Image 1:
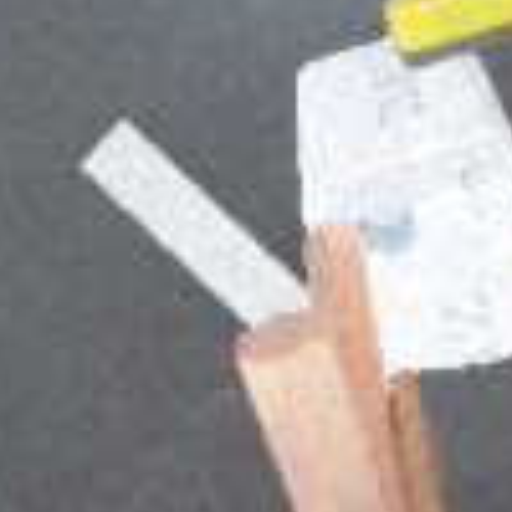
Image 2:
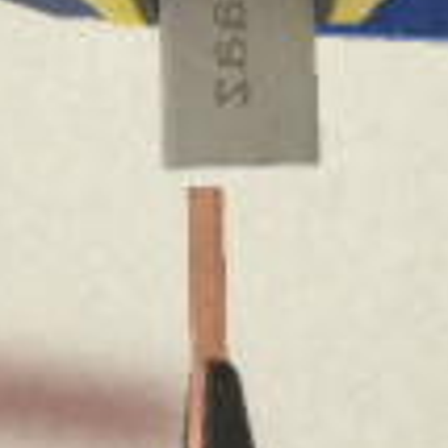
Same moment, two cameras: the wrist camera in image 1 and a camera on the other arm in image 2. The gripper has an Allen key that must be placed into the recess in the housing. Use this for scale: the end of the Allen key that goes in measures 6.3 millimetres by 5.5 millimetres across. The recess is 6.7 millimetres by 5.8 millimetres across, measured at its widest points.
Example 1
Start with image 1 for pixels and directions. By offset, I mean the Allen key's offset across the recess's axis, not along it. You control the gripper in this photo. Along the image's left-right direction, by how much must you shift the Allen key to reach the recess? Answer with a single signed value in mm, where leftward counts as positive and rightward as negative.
-6 mm
